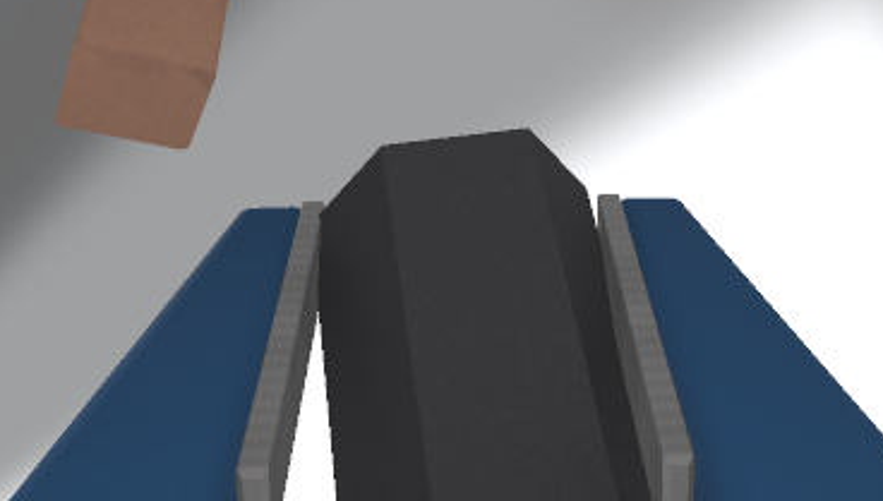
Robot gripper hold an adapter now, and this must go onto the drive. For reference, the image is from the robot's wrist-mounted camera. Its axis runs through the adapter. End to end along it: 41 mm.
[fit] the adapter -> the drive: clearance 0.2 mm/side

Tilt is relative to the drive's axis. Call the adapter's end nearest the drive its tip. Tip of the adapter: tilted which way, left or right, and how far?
9° to the left
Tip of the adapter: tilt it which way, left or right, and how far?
9° to the right
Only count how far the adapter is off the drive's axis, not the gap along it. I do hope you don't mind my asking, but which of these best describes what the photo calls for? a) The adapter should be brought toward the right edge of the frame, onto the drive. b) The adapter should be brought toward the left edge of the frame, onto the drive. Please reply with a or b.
b
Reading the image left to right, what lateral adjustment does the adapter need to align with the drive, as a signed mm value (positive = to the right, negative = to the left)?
-31 mm
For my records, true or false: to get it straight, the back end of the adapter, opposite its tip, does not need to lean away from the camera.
True
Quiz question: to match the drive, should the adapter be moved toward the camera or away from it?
Toward it
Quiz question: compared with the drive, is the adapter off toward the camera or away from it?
Away from it
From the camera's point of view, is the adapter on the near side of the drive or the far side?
The far side.
